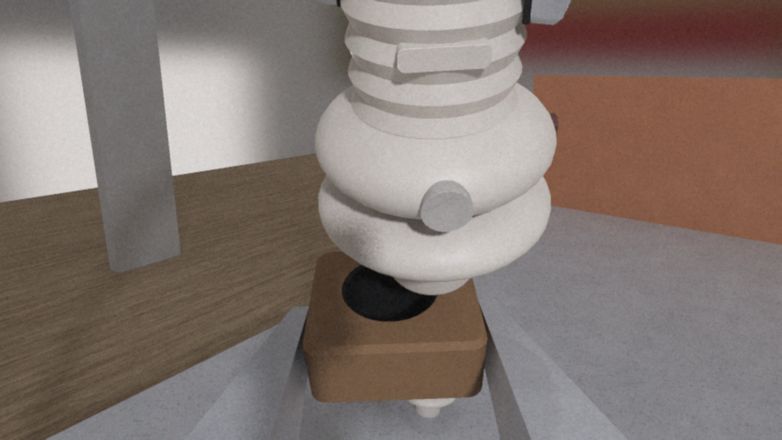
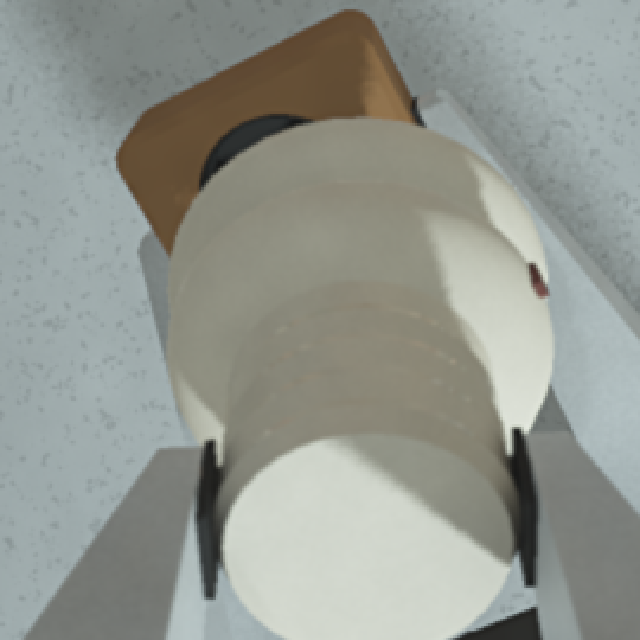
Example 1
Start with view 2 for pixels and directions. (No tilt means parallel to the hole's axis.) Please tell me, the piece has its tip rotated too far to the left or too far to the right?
Too far to the left.
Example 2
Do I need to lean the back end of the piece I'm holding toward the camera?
Yes.
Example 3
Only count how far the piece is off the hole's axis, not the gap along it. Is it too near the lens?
Yes
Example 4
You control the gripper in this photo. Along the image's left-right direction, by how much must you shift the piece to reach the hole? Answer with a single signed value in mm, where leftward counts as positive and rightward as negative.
+13.1 mm
